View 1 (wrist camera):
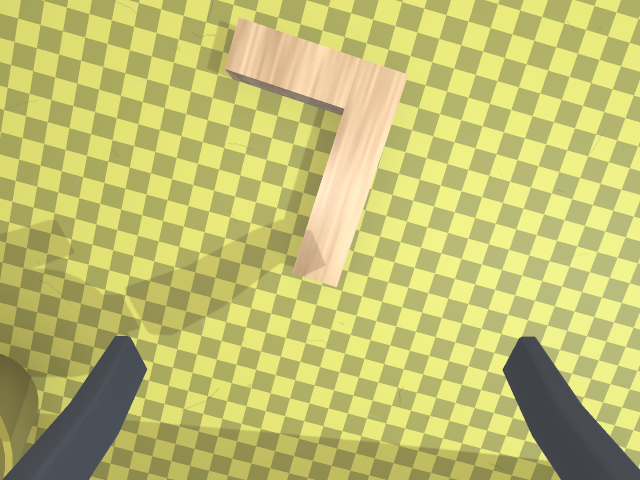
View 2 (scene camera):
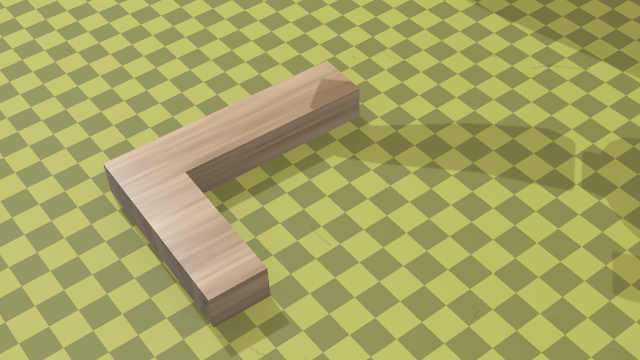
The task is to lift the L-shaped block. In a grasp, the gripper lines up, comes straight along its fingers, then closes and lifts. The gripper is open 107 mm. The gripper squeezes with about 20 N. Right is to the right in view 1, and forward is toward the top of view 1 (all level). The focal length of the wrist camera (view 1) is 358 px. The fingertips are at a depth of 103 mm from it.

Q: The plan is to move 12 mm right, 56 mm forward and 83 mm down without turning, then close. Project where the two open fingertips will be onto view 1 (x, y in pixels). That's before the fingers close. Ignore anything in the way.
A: [241, 173] and [456, 172]

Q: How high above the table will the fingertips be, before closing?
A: 9 mm

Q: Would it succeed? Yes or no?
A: Yes
